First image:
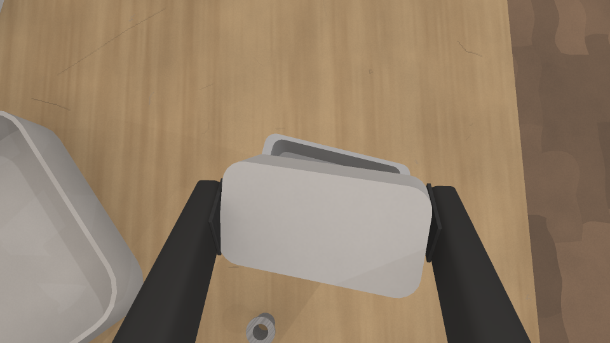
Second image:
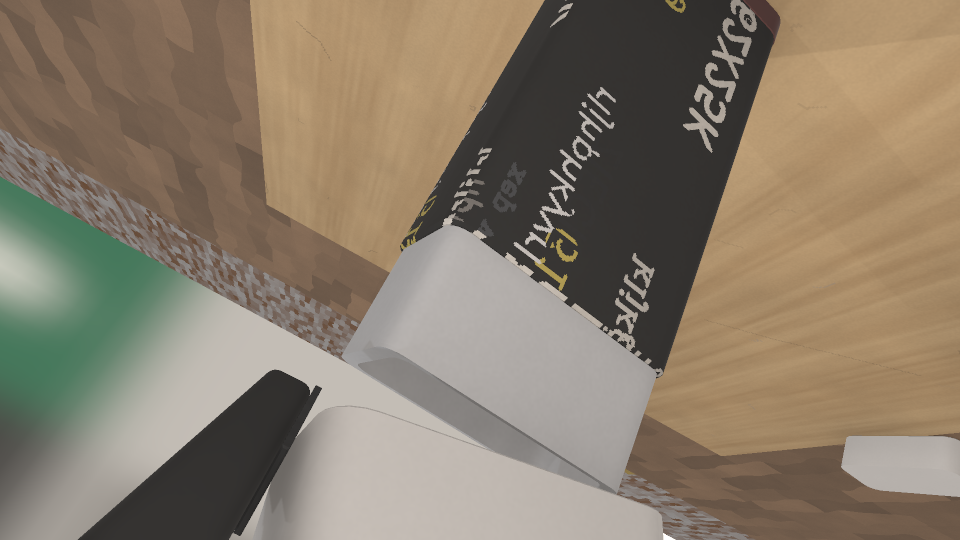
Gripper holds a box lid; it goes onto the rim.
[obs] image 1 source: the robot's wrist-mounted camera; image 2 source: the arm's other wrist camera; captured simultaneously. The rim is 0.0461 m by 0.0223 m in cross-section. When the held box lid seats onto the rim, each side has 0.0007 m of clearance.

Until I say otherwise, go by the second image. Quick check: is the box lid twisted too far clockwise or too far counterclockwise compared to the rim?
counterclockwise
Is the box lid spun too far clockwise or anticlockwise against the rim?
anticlockwise
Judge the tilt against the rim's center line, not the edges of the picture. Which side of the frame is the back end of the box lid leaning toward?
Right
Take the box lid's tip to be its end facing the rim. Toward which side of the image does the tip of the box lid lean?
Left
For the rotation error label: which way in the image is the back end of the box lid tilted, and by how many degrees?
Right, 16.4°
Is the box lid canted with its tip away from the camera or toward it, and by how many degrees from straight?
Tip away from the camera, 14.3°
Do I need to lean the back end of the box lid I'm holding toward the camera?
No.
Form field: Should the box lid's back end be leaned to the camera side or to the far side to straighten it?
The back end should be leaned 14.3° to the far side.
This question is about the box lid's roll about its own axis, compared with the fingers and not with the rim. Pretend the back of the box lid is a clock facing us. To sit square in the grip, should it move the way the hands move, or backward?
It should move backward, 5.3°.
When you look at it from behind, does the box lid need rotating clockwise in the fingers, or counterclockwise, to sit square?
counterclockwise
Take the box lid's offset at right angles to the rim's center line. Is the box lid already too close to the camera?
Yes
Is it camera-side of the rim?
Yes.
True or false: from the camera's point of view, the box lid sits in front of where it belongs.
True
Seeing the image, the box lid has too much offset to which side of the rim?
The right
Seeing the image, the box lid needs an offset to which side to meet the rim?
The left
